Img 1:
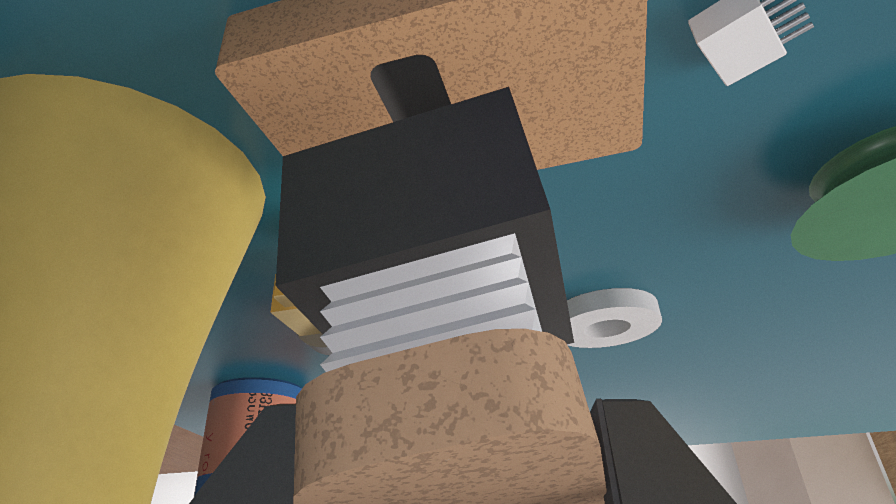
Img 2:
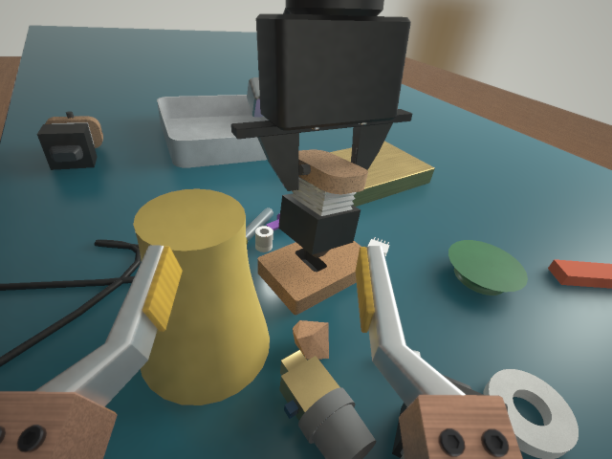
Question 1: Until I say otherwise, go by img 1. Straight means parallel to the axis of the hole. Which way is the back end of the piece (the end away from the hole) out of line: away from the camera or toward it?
Toward it

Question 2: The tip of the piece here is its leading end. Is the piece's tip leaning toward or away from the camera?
It's leaning away from the camera.

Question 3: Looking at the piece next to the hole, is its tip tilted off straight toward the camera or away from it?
Its tip is tilted off away from the camera.

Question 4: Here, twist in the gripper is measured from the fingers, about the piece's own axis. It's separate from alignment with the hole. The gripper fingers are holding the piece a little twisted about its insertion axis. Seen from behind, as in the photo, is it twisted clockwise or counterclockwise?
Counterclockwise

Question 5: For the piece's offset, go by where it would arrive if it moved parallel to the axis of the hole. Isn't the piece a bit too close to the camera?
No

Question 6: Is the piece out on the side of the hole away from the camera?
Yes

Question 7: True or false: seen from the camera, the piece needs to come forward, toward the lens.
True

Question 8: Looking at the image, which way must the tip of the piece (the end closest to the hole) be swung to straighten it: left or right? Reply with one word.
right

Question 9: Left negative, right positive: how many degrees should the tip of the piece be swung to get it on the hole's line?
5°

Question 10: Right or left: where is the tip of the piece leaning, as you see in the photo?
left
